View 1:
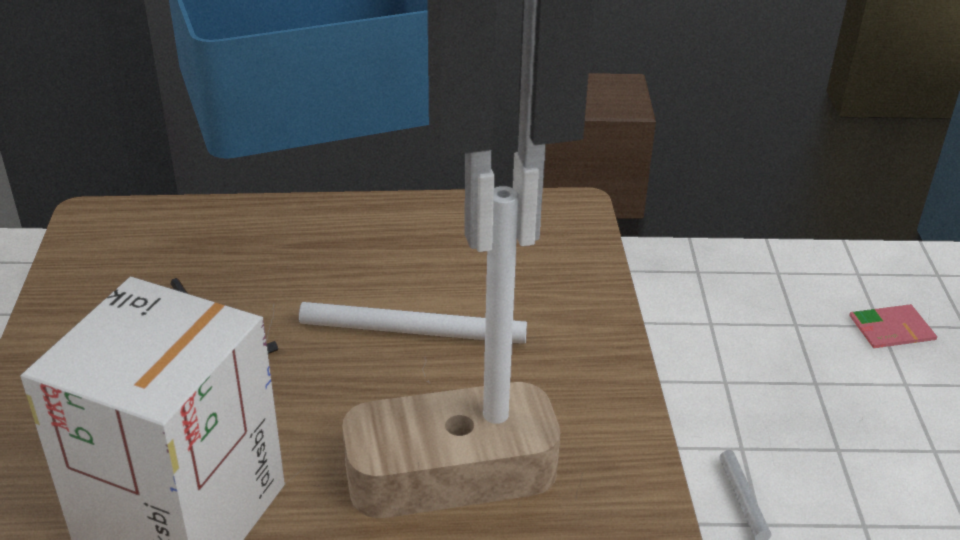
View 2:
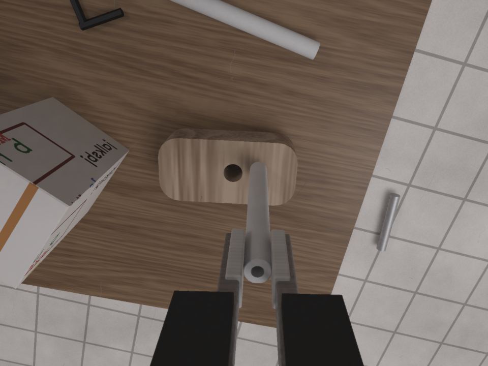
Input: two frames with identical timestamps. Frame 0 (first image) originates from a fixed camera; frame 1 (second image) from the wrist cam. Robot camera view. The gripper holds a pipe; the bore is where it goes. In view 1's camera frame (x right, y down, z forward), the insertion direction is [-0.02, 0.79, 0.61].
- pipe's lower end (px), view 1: (495, 414)
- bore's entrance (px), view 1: (459, 425)
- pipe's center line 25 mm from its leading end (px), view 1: (497, 367)
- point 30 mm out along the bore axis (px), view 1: (460, 368)
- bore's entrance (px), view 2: (232, 173)
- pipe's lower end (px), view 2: (258, 169)
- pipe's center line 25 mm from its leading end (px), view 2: (258, 185)
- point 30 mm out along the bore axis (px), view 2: (229, 193)
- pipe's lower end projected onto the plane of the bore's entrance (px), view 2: (258, 169)
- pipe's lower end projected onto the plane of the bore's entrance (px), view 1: (495, 414)
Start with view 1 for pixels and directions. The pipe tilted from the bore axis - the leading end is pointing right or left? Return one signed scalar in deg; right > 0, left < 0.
0
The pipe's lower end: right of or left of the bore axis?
right
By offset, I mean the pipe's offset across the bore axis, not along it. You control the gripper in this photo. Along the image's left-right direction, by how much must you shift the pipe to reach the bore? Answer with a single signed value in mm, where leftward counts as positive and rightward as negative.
+14 mm
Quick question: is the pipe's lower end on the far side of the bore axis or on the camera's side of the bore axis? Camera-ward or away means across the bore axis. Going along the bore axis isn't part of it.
far side
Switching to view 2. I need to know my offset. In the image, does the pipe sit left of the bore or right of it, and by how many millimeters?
Right of it, 15 mm
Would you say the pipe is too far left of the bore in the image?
No
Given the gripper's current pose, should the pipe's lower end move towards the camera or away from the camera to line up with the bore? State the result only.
away
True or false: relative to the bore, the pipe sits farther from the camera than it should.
False
